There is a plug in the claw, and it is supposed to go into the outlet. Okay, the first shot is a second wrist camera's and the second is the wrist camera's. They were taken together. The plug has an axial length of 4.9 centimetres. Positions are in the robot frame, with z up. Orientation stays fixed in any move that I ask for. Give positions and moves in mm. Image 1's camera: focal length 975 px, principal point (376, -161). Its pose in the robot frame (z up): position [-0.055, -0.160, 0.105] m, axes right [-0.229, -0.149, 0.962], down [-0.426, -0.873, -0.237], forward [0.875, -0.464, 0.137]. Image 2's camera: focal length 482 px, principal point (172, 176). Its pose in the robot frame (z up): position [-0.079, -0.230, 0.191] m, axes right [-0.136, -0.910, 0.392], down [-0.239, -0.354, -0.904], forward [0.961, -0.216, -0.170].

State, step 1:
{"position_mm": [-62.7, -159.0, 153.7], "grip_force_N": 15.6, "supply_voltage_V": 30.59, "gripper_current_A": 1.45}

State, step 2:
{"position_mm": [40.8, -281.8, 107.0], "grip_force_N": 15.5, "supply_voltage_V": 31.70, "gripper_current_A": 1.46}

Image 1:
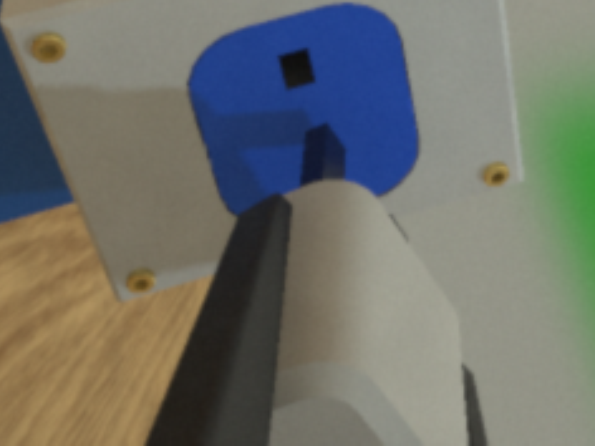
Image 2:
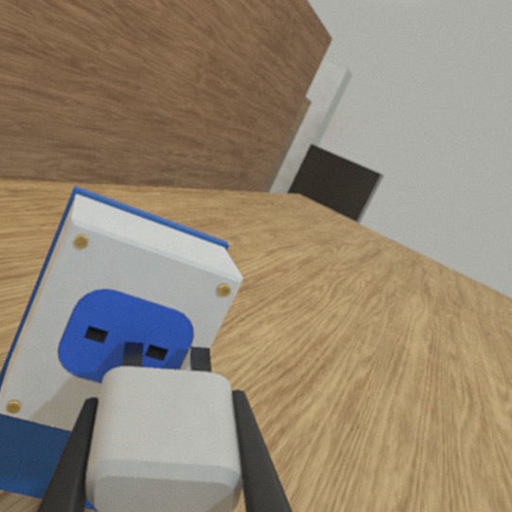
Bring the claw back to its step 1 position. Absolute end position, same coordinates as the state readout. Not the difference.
[-62.7, -159.0, 153.7]
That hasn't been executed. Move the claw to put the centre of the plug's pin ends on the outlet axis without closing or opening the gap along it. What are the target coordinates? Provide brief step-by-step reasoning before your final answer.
Now at [40.8, -281.8, 107.0]
Move by [0.0, 12.1, -5.3]
x: 40.8 + 0.0 = 40.8
y: -281.8 + 12.1 = -269.7
z: 107.0 - 5.3 = 101.7
Final answer: [40.8, -269.7, 101.7]
